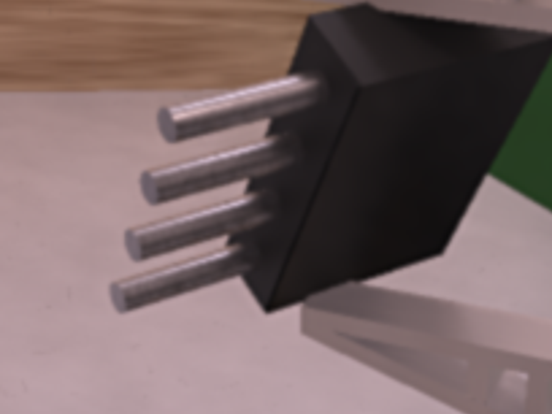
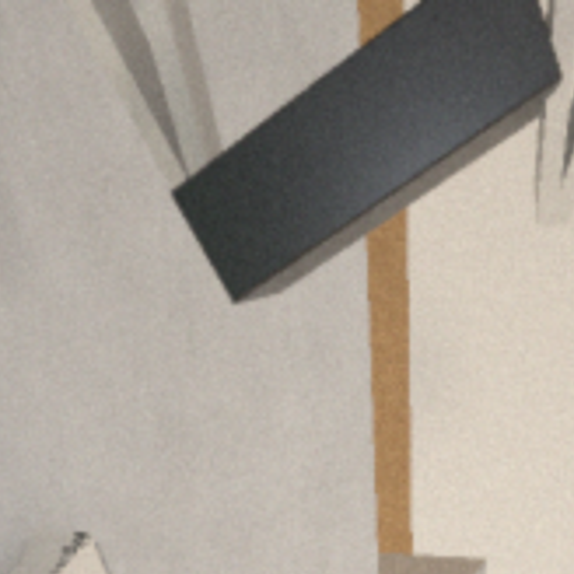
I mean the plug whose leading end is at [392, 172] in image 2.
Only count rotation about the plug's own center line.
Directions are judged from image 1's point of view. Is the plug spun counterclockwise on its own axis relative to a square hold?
No
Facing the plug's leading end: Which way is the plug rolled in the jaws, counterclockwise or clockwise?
Clockwise
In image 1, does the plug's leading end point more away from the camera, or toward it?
Toward
